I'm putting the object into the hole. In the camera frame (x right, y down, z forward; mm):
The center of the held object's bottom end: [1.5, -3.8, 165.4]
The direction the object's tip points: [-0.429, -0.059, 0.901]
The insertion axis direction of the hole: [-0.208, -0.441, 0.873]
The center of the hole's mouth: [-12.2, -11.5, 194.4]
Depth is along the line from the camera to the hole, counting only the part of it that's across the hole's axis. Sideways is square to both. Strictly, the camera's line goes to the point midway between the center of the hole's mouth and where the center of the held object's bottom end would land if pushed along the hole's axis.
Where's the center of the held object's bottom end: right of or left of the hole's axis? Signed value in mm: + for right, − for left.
9.1
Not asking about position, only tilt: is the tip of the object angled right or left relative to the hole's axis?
left
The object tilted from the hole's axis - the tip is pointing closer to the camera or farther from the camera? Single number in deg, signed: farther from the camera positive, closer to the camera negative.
15
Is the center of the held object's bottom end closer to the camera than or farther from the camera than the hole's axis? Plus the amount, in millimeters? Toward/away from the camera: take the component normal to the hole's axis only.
closer, 3.1 mm
